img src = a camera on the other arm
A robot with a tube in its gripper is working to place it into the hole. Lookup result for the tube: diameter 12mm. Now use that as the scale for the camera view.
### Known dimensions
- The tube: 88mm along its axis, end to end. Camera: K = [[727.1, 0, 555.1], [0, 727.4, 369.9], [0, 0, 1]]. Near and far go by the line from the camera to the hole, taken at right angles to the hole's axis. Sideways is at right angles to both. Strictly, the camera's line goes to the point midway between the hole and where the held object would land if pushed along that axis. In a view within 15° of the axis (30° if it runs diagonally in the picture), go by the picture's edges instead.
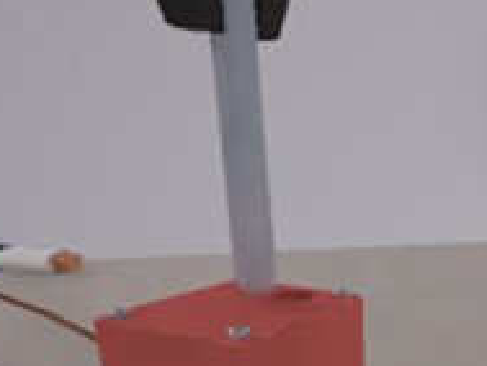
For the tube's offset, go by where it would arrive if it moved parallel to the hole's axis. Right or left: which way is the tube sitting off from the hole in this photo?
left
